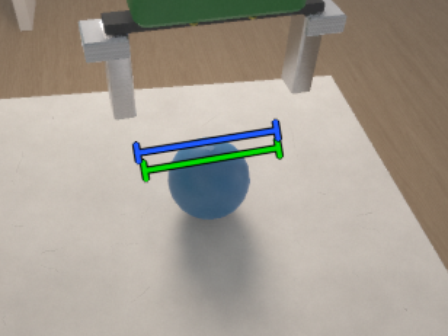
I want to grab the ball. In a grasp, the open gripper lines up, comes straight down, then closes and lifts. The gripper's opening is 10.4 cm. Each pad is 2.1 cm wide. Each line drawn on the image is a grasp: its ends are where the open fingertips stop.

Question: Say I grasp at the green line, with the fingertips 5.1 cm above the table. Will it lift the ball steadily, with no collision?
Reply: No
